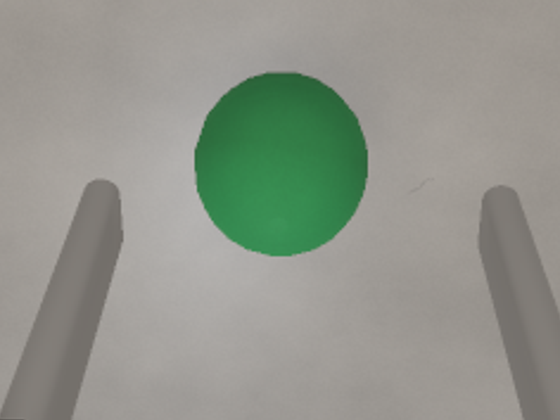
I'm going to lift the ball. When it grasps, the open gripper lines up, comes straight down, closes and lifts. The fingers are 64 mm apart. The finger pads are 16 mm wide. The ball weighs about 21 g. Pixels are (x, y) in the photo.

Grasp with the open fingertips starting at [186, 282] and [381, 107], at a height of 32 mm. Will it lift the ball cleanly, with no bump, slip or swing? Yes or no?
No
